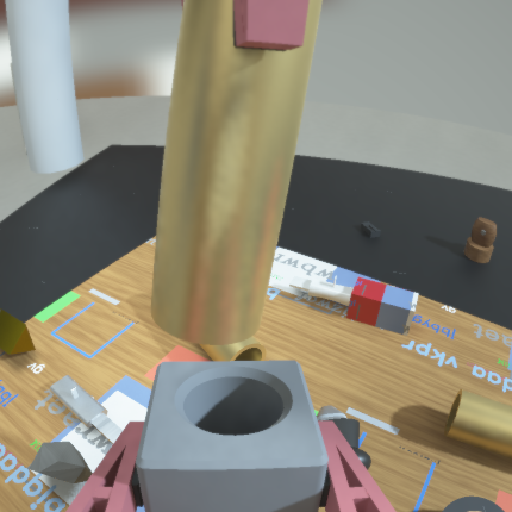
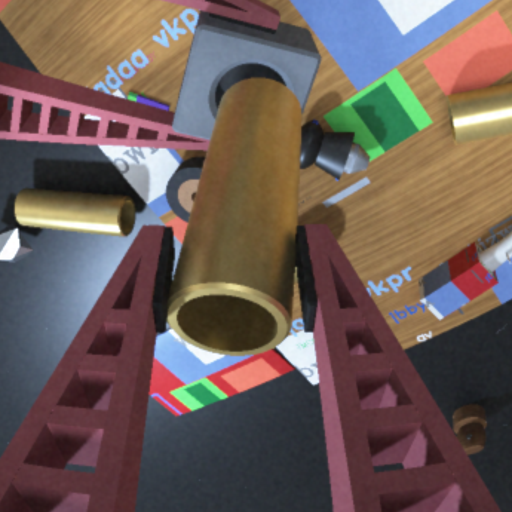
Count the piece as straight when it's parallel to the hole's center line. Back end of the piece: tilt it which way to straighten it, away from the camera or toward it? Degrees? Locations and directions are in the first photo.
Away from the camera, 5.2°
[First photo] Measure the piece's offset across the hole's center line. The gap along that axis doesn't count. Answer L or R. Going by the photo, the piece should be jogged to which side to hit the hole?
R
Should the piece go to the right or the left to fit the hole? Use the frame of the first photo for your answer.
It should go to the right.
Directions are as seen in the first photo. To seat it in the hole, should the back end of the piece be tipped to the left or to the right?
left
